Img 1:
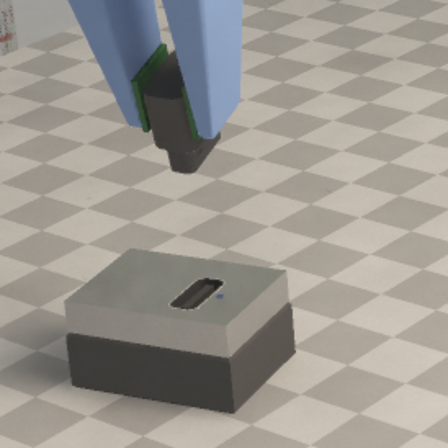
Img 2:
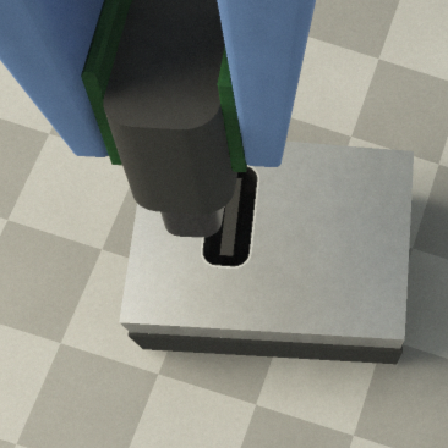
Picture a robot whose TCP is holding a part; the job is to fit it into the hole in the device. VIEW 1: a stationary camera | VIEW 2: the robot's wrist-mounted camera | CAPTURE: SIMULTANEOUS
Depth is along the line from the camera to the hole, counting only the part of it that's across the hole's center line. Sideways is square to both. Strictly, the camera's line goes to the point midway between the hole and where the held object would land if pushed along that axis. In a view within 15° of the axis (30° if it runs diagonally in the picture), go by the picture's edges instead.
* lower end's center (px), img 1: [196, 152]
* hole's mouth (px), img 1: [197, 293]
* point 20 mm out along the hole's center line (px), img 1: [190, 225]
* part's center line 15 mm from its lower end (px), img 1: [186, 107]
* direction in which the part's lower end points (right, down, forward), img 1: [0.12, 0.77, 0.63]
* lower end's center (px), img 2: [201, 181]
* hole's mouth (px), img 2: [230, 214]
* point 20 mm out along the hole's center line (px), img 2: [218, 176]
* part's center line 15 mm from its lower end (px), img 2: [186, 113]
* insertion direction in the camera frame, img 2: [-0.10, 0.32, 0.94]
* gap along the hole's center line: 37.9 mm
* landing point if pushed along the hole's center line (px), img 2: [227, 253]
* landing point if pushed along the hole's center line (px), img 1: [208, 282]
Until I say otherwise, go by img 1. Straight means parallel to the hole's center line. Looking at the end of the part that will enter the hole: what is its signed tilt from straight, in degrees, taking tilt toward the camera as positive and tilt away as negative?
-14°
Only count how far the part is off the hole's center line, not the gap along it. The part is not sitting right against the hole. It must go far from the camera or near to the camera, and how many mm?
Near to the camera, by 6.3 mm.
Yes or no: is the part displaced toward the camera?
No
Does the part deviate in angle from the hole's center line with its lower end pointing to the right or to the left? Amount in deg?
6 deg right
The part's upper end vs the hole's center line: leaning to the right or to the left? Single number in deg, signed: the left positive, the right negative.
6
